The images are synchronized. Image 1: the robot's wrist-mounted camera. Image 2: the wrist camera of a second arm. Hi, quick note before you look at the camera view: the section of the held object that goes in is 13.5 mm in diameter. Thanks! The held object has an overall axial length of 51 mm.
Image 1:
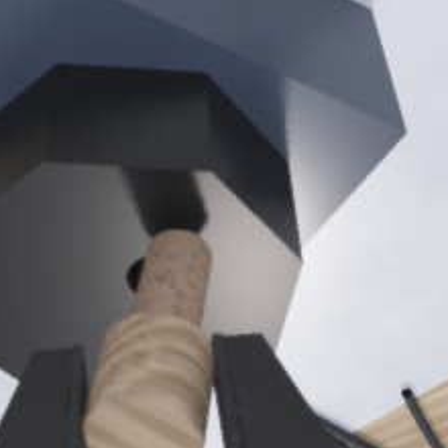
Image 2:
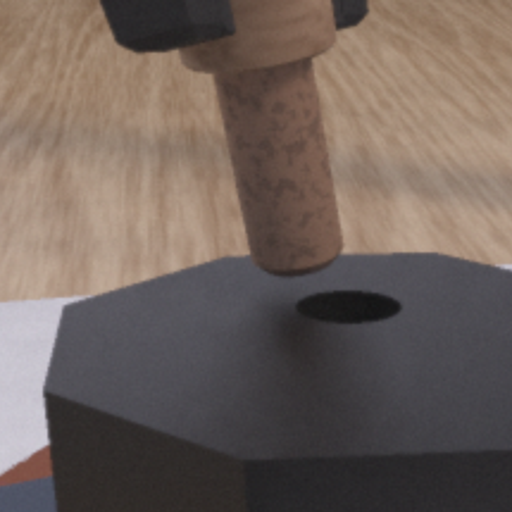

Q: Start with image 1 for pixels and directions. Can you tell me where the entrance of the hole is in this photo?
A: (160, 278)

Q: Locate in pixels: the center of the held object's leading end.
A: (180, 250)

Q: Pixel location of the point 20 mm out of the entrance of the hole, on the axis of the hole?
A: (160, 348)

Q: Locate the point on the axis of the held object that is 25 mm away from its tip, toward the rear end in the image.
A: (163, 334)

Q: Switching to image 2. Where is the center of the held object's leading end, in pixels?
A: (299, 263)

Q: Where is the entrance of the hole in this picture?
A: (348, 306)

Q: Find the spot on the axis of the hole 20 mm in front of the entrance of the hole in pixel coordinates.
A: (347, 162)

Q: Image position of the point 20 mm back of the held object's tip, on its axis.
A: (273, 126)

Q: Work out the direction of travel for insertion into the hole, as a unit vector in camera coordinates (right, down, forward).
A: [-0.03, 0.88, 0.47]

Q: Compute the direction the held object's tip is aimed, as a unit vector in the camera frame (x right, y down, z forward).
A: [0.11, 0.83, 0.54]

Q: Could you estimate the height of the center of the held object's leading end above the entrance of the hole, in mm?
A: 3

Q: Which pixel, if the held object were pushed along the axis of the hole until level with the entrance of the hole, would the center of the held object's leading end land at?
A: (300, 284)

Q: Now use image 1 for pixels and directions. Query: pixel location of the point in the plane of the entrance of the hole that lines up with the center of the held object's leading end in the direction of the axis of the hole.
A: (180, 239)

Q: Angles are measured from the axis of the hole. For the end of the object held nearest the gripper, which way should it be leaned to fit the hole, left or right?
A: right

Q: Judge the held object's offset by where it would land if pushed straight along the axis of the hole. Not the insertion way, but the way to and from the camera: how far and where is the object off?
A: 11 mm too close to the camera

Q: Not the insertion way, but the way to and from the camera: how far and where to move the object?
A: 11 mm farther from the camera

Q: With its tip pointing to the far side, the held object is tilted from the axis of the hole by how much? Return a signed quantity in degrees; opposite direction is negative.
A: 5

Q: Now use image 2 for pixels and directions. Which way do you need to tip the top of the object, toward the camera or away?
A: away
